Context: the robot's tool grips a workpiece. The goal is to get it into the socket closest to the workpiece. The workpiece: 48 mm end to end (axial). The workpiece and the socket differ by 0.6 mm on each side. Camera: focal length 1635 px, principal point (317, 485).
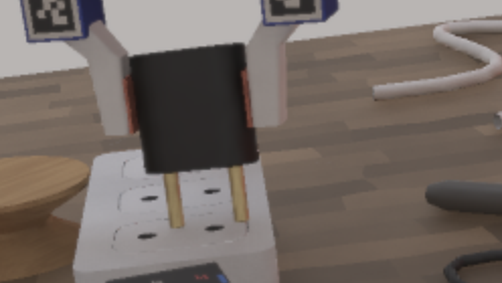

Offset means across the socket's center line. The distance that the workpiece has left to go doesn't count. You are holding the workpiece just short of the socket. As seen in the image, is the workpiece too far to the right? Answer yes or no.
Yes

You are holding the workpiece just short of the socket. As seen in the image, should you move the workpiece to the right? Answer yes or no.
No

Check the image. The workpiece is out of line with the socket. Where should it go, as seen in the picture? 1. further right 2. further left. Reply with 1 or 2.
2

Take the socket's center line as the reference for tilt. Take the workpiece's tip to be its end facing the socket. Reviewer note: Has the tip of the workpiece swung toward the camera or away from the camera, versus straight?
The tip has swung 11° toward the camera.

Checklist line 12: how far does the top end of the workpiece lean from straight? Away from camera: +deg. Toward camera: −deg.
11°

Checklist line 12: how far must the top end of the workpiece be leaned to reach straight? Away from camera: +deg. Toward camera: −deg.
-11°
